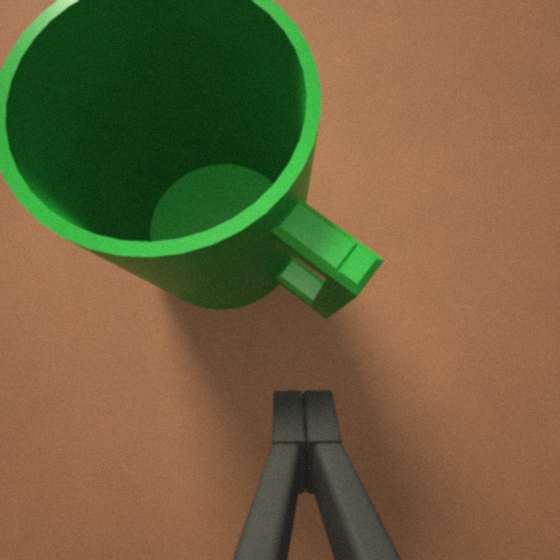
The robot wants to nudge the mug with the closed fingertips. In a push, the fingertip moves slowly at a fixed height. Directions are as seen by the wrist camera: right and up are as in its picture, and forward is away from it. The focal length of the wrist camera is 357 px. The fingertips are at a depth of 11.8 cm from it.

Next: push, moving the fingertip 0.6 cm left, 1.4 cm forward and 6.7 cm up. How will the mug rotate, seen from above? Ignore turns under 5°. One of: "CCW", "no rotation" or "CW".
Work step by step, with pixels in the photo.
The push goes from [302, 416] to [283, 220].
In the photo, it goes mostly up.
The center of mass is at [217, 206]. Projected to the push's height, it's at [214, 199].
The push's line passes right of the center of mass.
Pushing up, right of the center of mass, turns it counterclockwise.
Answer: CCW
